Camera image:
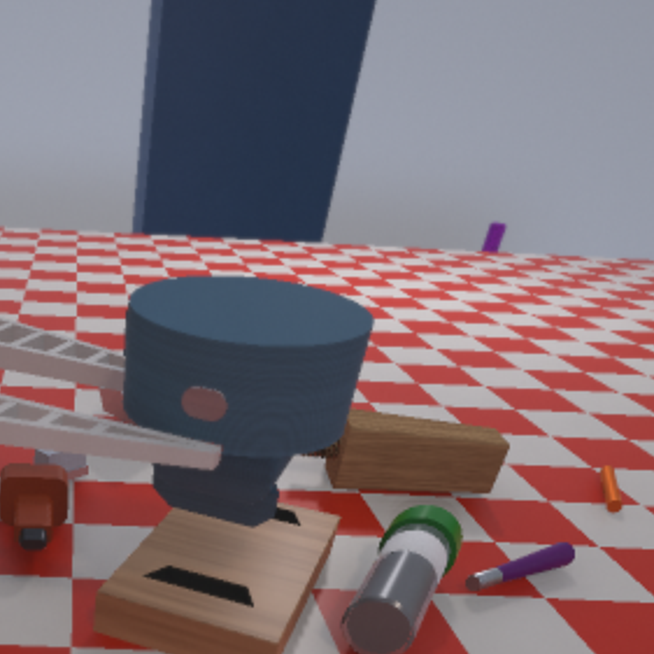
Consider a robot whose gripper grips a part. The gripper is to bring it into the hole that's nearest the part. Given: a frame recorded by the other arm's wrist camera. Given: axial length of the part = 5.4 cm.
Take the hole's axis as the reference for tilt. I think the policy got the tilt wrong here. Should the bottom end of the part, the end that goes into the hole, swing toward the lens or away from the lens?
toward

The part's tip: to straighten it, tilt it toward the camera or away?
Toward, by 5°.

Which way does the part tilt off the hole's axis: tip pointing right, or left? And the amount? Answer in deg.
right, 1 degree

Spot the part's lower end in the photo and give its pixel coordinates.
(214, 511)

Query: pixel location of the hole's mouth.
(202, 583)

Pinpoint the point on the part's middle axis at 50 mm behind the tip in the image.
(245, 324)

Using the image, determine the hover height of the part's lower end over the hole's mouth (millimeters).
24.0 mm

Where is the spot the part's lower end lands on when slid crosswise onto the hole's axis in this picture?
(215, 511)

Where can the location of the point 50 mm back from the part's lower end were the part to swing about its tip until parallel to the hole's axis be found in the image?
(249, 320)

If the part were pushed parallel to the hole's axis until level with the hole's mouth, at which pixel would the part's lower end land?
(201, 583)
